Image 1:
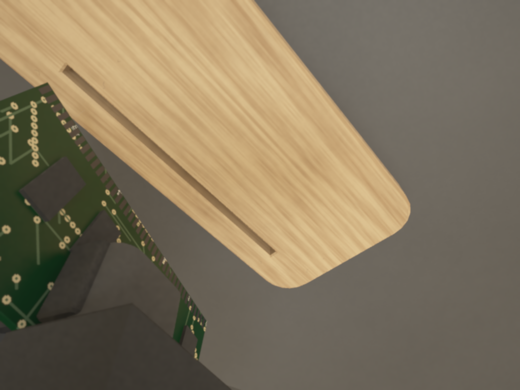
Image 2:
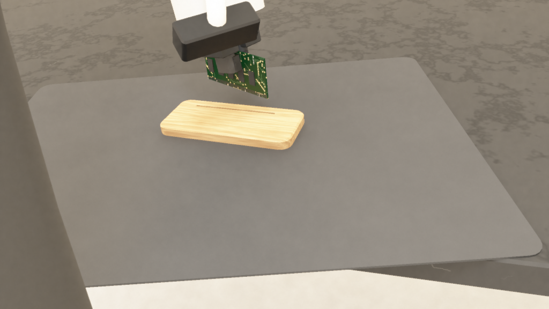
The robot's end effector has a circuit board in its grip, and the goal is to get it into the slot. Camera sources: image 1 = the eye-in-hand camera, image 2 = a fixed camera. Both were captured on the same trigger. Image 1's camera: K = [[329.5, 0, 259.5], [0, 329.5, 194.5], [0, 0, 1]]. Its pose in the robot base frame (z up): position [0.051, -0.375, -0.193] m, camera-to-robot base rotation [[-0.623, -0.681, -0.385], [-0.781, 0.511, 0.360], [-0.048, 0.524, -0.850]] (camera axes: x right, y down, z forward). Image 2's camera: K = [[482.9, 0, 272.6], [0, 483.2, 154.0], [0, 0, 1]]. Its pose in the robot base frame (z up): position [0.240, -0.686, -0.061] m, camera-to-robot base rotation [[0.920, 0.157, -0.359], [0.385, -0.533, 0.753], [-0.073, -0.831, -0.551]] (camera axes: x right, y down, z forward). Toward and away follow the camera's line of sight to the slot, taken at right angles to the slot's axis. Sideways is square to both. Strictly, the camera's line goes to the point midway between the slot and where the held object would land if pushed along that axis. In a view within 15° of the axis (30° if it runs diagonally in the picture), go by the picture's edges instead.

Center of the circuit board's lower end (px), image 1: (142, 228)
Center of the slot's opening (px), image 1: (183, 175)
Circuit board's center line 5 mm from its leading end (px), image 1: (135, 240)
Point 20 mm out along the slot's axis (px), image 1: (164, 213)
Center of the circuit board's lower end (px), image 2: (236, 88)
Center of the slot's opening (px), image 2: (234, 109)
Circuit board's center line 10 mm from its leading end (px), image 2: (235, 78)
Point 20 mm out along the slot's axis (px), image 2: (232, 90)
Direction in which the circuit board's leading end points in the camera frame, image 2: [0.07, 0.83, 0.55]
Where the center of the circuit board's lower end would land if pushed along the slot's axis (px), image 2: (238, 103)
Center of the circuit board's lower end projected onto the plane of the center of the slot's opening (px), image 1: (161, 195)

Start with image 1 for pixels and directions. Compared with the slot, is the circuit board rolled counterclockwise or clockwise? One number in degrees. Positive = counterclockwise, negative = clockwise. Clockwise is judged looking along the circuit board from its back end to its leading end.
-22.4

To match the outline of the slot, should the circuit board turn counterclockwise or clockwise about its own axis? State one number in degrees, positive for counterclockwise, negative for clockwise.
22.4

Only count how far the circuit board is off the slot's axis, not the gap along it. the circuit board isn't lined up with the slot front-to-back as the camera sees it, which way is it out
back, away from the camera

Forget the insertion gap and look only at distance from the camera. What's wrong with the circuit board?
Too far from the camera.

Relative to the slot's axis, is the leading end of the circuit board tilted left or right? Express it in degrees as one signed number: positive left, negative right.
0.0

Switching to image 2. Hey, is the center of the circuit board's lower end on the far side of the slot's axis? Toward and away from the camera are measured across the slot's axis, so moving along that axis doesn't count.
Yes

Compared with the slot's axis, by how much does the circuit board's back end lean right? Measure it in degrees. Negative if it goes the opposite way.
0.0
